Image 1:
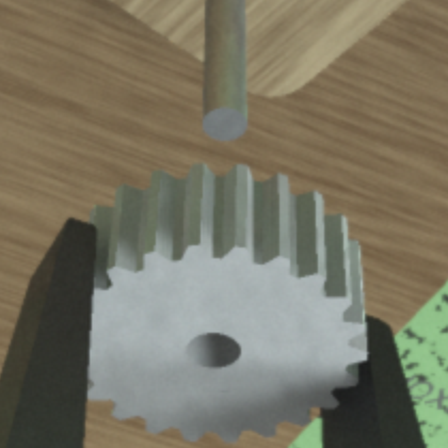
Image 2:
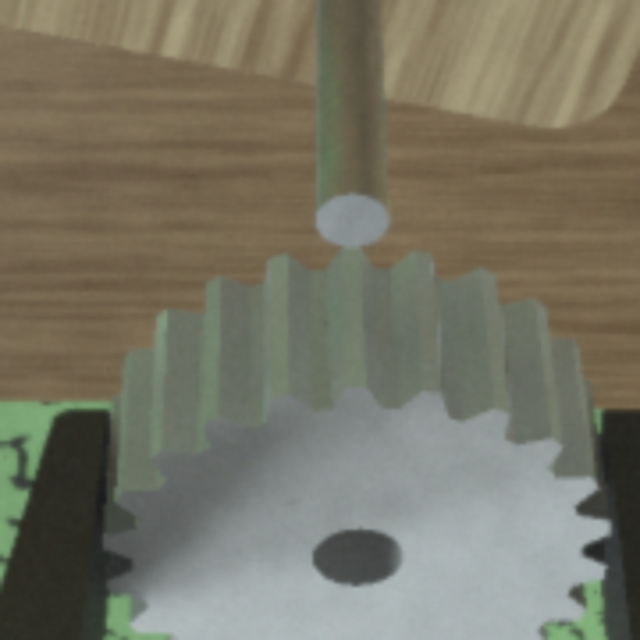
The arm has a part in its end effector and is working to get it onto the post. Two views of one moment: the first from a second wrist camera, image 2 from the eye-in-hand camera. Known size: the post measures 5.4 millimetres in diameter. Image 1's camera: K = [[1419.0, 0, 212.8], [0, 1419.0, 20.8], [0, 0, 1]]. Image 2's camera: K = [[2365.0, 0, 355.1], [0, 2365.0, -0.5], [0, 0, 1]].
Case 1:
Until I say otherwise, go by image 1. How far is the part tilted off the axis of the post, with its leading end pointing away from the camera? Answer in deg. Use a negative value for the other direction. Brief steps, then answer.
If it were straight, the part would be seen about 49° from end-on
It's seen about 48° from end-on
Its back end leans 49 - 48 = 1° closer to the camera, so its leading end points farther from the camera
=> 1

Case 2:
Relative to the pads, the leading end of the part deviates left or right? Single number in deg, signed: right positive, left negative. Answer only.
2

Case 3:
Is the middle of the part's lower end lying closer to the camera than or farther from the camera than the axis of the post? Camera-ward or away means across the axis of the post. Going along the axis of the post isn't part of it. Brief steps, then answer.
Image 1: leading end at (216, 267), post at (224, 124)
Image 2: leading end at (352, 416), post at (352, 220)
Let g be the gap along the axis, d the offset away from image 1's camera, and s the offset to the right in image 1
s ≈ -0.8 mm
In image 1 it looks 15.7 mm out along the axis: 0.68 g + 0.73 d = 15.7
In image 2 it looks 12.9 mm out along the axis: 0.7 g - 0.64 d + 0.31 s = 12.9
Solving: g = 20.8 mm, d = 2.2 mm
=> Farther

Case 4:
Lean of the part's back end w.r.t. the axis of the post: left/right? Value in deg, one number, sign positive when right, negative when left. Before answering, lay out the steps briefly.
Leading end at (216, 267)
10 mm back along its center line: (214, 339)
If it were straight, that would be at (215, 339)
The difference has a component of 1.6 px left
At about 9.55 px/mm, that's 1.6 / 9.55 = 0.2 mm
Its back end leans asin(0.2 / 10) = 1° that way, so its leading end points right
=> -1

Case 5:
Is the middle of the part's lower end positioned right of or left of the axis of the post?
Left

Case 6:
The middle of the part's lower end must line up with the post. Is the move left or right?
Right
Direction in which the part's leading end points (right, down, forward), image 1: [0.03, -0.62, 0.79]
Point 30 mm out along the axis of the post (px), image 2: (357, 551)
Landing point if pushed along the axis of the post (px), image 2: (349, 198)
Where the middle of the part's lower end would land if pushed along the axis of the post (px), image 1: (218, 137)
